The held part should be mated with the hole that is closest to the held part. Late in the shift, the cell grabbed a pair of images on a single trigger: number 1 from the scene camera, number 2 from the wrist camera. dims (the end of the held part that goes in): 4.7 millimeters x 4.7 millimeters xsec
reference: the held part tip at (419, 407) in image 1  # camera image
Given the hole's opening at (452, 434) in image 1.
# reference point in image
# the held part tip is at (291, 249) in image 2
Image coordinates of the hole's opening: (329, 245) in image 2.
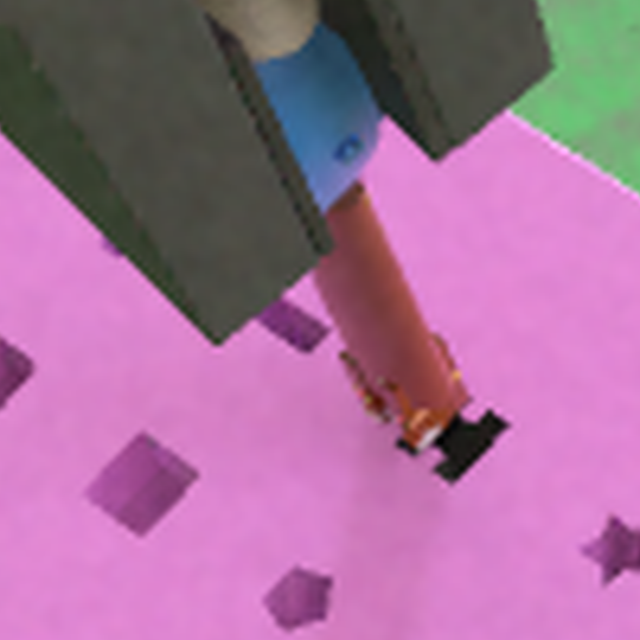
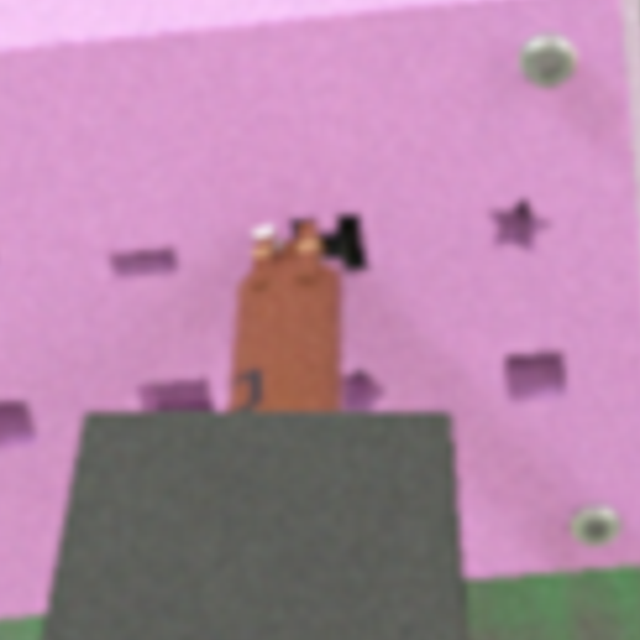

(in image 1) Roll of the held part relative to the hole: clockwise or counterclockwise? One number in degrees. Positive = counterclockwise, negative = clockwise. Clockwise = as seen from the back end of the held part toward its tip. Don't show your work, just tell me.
+0.9

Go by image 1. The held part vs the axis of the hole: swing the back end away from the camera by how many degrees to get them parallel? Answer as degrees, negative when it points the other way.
+1.8

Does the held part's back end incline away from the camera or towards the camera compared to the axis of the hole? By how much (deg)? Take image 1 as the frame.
towards, 1.8°

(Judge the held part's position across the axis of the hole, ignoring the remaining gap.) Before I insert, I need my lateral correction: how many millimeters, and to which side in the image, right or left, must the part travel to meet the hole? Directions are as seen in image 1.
1.1 mm, right

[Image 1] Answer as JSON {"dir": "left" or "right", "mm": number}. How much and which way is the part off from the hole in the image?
{"dir": "left", "mm": 1.1}

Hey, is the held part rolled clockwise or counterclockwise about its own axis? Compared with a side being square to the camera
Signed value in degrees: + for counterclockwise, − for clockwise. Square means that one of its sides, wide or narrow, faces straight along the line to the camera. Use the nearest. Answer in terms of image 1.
+26.9

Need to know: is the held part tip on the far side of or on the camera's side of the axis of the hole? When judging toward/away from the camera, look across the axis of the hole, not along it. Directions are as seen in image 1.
far side

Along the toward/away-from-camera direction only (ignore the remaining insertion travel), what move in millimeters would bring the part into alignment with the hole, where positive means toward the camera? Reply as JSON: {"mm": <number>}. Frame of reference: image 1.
{"mm": 2.7}

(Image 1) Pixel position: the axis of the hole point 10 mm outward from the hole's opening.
(411, 352)

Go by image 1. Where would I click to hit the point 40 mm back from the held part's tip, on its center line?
(261, 68)

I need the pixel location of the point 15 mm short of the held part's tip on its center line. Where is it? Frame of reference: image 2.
(286, 367)

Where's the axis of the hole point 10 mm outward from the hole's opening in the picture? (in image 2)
(323, 322)

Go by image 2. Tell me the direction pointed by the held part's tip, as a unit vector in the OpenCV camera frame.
[-0.02, -0.54, 0.84]

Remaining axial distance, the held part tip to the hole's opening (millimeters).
0.2 mm

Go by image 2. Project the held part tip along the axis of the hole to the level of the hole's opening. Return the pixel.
(291, 247)

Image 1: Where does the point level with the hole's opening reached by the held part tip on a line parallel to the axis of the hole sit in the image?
(419, 409)
